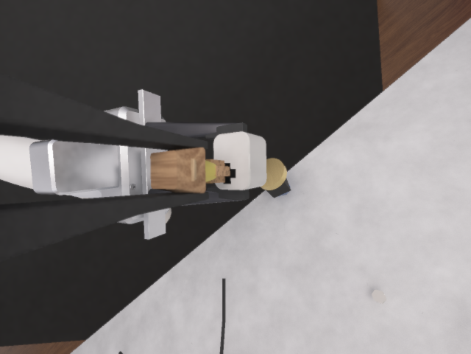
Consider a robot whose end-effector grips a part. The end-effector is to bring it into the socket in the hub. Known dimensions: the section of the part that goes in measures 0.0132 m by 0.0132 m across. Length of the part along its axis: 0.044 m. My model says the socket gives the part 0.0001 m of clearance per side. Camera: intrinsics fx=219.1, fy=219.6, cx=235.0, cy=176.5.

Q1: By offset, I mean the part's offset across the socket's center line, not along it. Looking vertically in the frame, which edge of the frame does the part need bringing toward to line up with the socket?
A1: The bottom edge

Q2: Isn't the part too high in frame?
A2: Yes

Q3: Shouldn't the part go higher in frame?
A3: No

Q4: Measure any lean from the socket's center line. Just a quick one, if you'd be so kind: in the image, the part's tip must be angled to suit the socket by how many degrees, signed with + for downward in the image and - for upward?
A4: -2°
